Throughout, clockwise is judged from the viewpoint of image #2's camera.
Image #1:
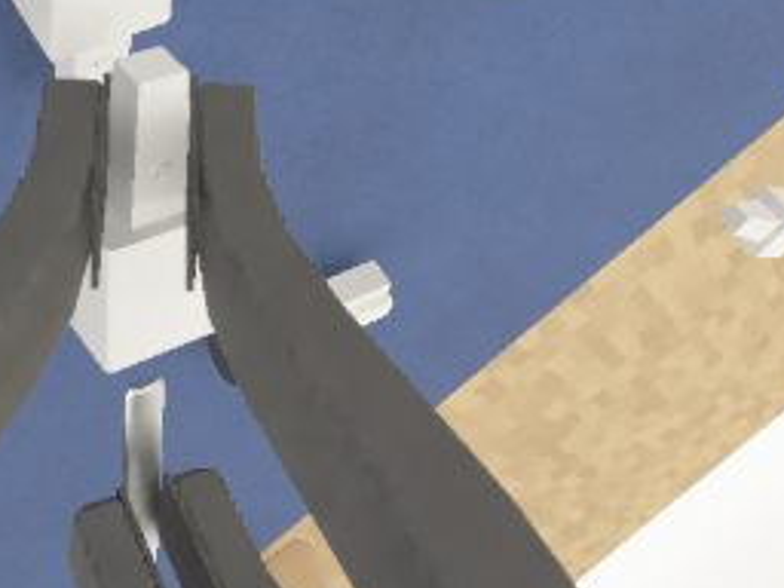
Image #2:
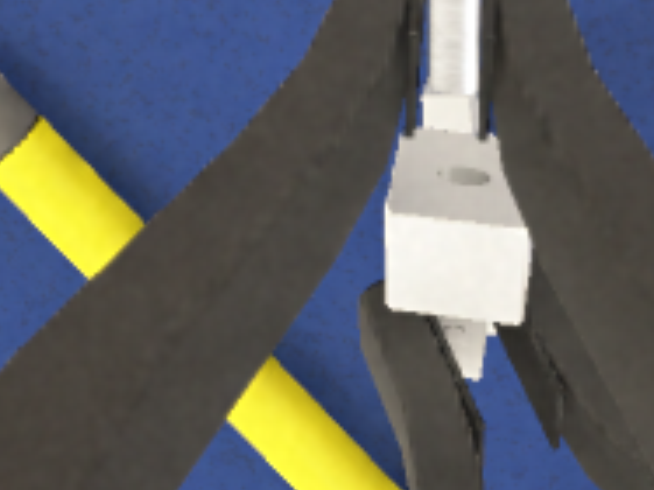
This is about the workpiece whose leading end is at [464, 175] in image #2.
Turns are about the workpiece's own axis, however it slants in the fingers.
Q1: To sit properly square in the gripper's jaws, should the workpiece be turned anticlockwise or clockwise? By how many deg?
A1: anticlockwise, 31°

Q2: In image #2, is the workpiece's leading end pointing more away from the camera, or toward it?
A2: toward

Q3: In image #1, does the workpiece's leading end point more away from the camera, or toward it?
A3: away

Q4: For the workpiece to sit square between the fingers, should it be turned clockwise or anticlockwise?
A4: anticlockwise
